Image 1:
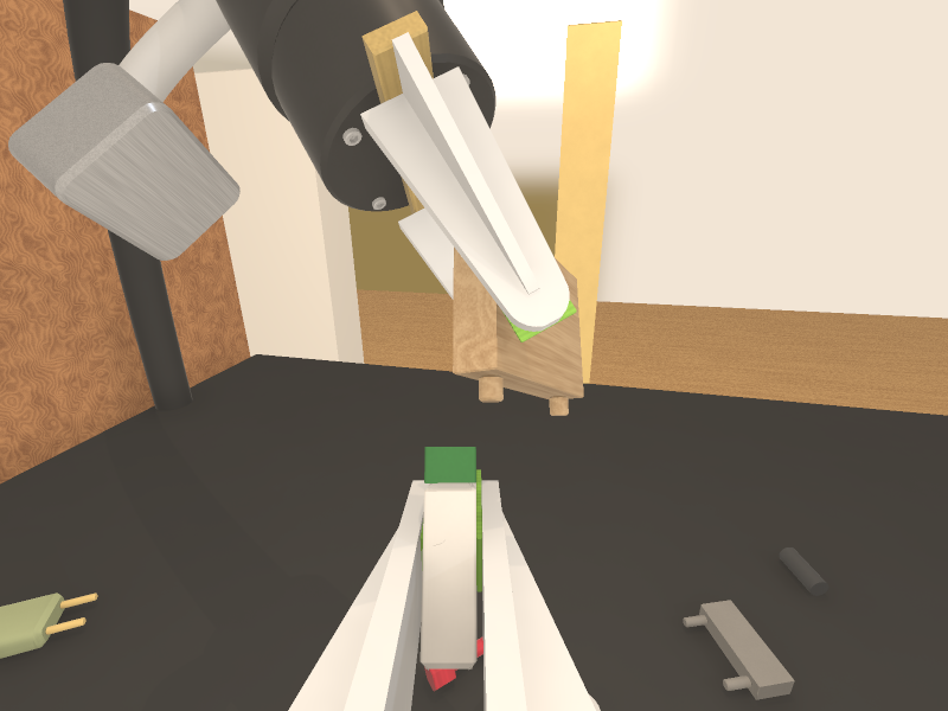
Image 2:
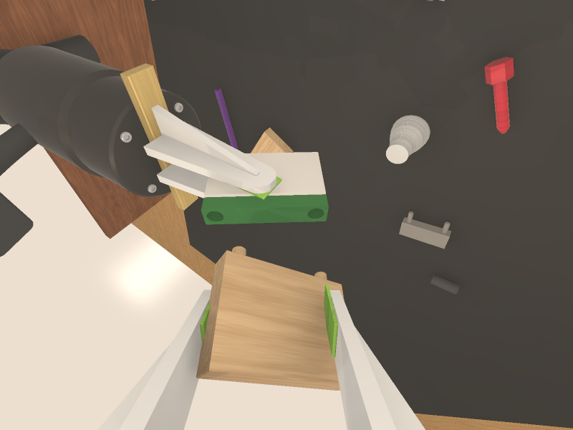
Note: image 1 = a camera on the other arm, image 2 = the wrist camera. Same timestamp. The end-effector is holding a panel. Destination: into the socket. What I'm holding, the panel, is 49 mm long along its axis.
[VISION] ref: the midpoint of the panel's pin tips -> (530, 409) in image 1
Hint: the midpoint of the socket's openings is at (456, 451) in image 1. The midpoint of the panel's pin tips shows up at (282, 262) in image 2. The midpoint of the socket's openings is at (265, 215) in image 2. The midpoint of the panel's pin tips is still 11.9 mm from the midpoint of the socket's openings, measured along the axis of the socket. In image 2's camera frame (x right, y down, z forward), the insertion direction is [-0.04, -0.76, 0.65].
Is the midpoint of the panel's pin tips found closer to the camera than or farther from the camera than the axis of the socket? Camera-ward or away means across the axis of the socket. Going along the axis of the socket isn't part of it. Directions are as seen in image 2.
farther
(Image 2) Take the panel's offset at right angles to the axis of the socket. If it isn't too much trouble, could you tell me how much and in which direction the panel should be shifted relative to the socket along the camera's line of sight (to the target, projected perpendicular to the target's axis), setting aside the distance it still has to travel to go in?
20.5 mm toward the camera
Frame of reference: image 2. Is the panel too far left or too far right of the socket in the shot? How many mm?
Right, 7.4 mm
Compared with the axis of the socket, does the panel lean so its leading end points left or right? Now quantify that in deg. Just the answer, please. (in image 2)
1 degree right
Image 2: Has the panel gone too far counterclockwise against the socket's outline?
No
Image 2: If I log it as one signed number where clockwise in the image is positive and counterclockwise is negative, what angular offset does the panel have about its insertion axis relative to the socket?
32°
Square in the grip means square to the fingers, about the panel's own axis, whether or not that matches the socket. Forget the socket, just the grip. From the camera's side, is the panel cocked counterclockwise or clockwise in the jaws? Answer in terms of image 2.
clockwise
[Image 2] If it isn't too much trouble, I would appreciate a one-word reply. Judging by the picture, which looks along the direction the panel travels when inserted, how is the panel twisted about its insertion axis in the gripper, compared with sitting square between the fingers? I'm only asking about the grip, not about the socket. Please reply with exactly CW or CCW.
CW
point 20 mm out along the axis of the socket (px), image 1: (456, 377)
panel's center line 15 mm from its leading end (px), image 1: (528, 358)
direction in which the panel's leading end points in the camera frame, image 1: [0.00, 0.97, -0.22]
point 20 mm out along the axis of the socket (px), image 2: (265, 253)
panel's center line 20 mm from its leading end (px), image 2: (283, 303)
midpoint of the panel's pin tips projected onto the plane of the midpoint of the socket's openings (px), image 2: (281, 241)
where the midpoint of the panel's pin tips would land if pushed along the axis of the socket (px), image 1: (531, 452)
